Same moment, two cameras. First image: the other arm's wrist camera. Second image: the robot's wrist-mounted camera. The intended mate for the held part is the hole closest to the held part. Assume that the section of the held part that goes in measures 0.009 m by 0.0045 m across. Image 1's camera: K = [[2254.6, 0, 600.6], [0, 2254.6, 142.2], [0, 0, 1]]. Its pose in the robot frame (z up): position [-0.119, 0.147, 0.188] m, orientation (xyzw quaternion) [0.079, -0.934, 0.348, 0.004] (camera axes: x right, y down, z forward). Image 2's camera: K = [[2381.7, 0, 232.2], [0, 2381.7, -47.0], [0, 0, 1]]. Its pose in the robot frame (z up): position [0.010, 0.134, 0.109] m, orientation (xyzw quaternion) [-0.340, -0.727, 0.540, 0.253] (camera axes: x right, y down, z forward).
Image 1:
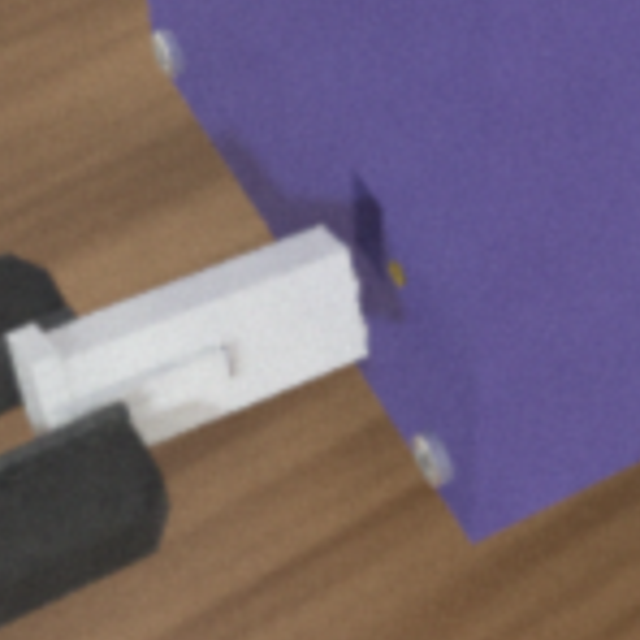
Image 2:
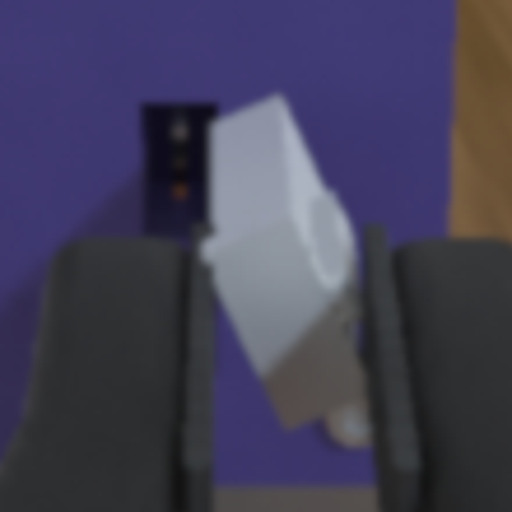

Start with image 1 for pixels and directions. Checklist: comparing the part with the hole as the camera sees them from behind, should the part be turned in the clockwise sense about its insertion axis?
Yes
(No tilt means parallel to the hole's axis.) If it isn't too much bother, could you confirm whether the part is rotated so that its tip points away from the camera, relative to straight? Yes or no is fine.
Yes
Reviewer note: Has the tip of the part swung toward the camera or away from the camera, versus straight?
The tip has swung 3° away from the camera.
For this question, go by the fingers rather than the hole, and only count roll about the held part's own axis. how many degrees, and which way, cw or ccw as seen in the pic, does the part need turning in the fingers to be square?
24° cw
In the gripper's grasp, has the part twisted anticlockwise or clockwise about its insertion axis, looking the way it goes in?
Anticlockwise
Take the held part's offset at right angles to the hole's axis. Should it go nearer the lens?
No
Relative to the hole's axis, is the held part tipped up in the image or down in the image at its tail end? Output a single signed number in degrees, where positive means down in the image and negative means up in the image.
-2
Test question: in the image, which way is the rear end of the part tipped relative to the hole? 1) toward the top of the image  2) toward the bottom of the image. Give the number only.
1
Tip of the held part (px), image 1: (347, 289)
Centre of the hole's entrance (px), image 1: (367, 224)
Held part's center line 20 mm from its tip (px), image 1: (91, 391)
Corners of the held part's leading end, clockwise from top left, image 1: (323, 224), (351, 247), (371, 353), (344, 328)
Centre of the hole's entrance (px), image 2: (179, 171)
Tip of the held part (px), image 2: (275, 172)
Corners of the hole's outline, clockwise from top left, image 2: (140, 101), (217, 101), (218, 240), (141, 240)
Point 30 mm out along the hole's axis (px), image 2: (168, 395)
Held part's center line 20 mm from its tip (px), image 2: (286, 295)
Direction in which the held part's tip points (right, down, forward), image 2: [-0.01, -0.23, 0.97]
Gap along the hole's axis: 5 mm
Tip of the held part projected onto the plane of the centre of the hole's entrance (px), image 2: (274, 144)
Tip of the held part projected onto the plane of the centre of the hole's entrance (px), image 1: (404, 264)
